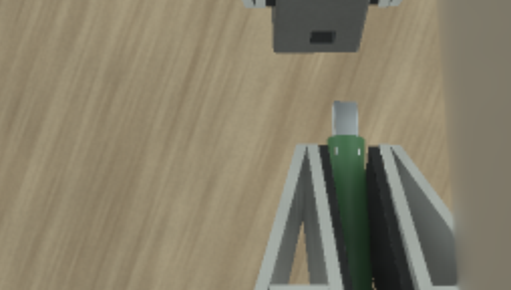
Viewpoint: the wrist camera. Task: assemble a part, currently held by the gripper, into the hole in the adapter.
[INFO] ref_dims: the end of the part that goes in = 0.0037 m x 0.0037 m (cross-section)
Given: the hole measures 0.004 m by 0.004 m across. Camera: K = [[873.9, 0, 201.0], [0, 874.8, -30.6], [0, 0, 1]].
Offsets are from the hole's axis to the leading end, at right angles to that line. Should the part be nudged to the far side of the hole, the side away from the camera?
No
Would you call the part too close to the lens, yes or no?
No
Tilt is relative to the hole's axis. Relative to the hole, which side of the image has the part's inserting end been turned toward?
Right
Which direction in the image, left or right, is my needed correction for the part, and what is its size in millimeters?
Left, 2.5 mm
